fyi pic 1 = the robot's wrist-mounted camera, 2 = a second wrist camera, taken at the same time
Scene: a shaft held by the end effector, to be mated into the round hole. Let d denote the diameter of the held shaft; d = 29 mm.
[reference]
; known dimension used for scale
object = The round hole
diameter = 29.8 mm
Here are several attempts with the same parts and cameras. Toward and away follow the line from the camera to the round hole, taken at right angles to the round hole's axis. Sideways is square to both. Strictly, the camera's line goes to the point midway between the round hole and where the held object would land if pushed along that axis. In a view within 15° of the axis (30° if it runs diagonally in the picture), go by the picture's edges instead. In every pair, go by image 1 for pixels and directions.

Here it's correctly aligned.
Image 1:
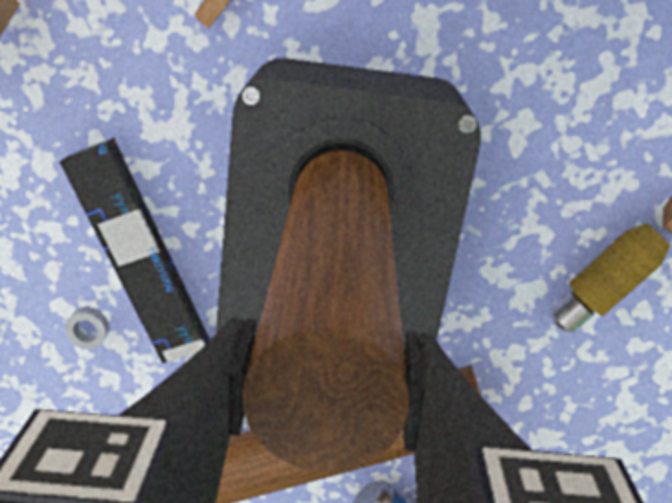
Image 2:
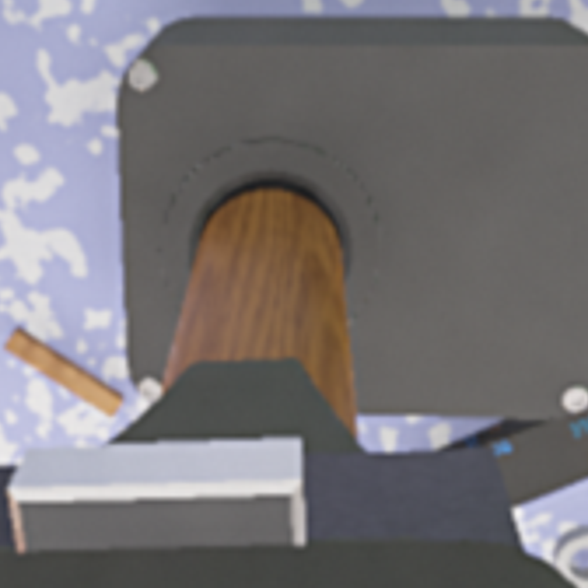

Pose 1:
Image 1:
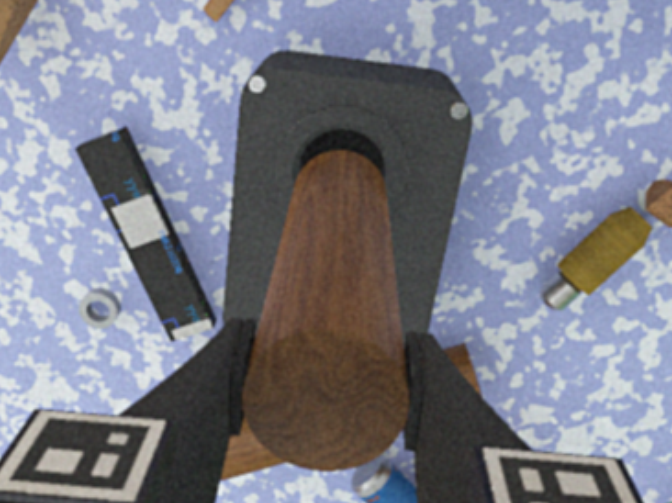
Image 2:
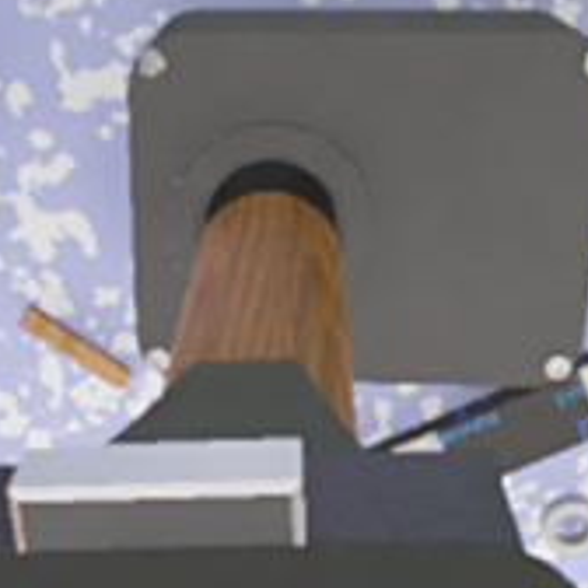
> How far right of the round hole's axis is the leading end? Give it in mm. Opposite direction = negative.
0.0
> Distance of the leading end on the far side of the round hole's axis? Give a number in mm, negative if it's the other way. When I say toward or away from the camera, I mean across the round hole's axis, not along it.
0.2

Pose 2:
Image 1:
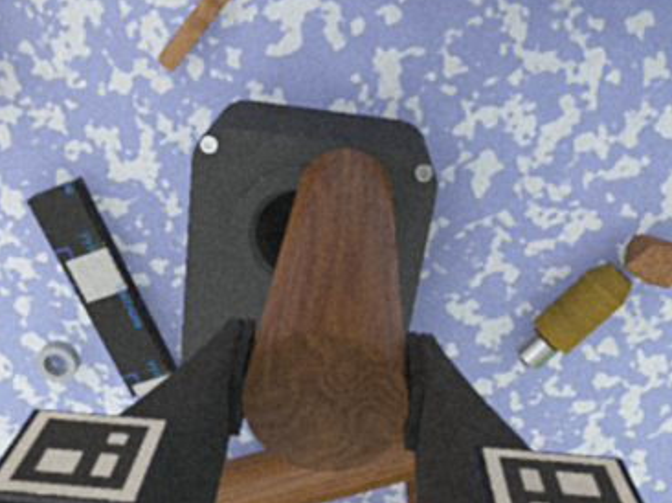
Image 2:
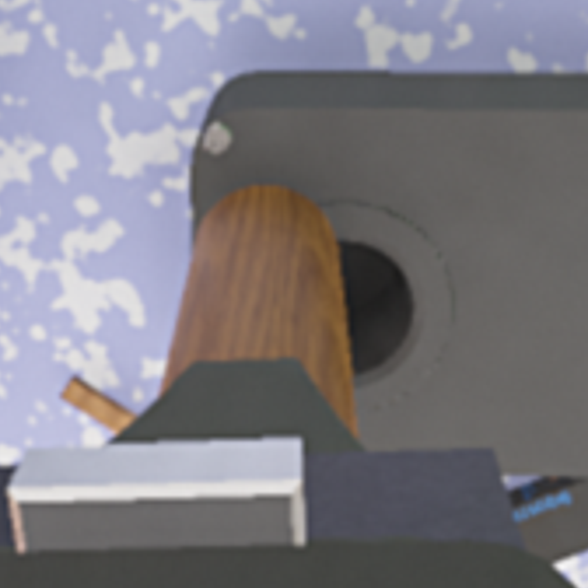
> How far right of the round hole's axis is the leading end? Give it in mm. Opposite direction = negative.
12.1
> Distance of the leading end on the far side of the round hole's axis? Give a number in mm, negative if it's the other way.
-15.9

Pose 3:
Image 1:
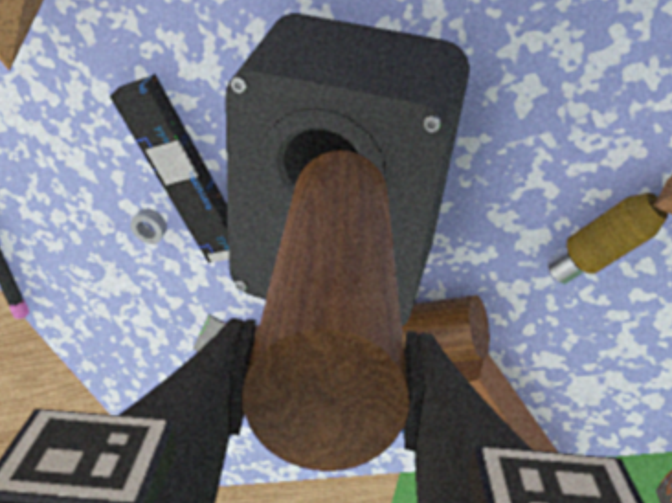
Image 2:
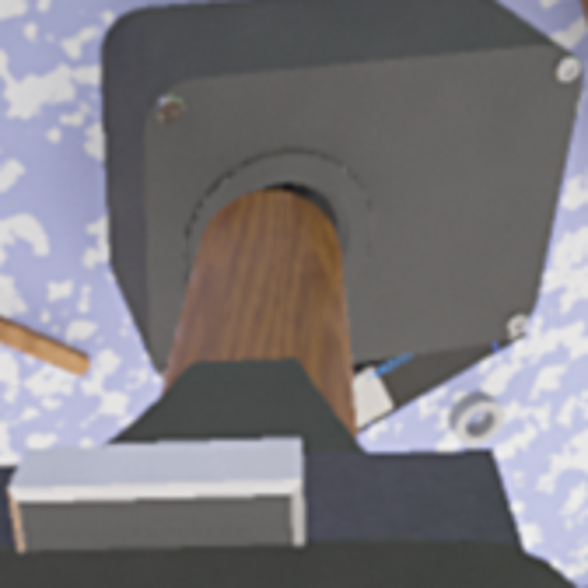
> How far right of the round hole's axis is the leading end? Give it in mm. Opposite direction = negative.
9.6
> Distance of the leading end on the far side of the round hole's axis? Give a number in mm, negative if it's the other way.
-17.3

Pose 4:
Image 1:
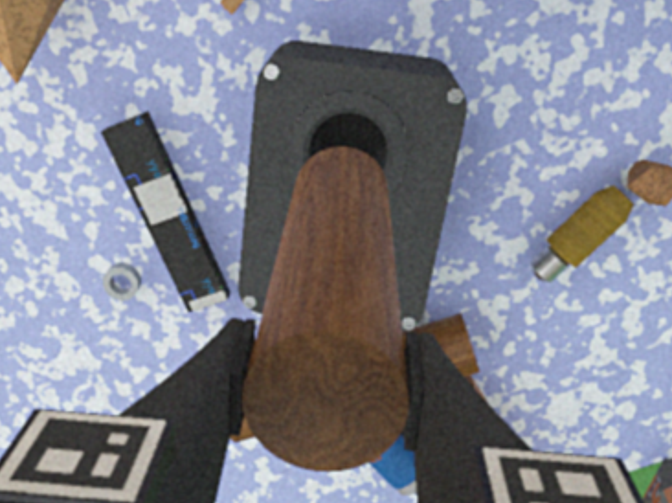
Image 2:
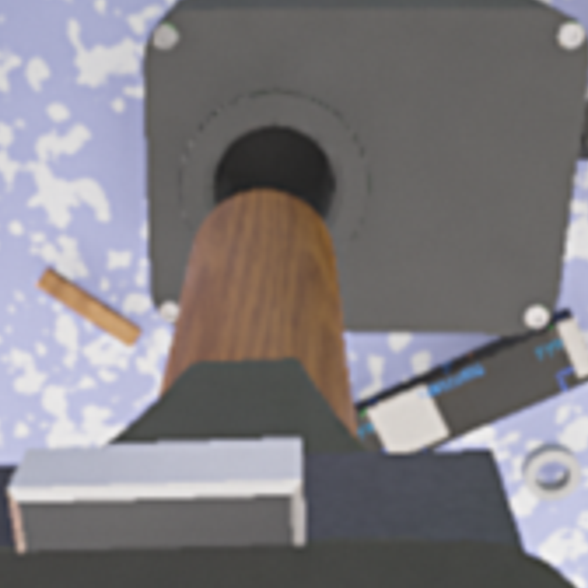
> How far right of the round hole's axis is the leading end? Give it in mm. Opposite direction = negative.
-1.3
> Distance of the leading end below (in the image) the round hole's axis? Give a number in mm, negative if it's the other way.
-1.8
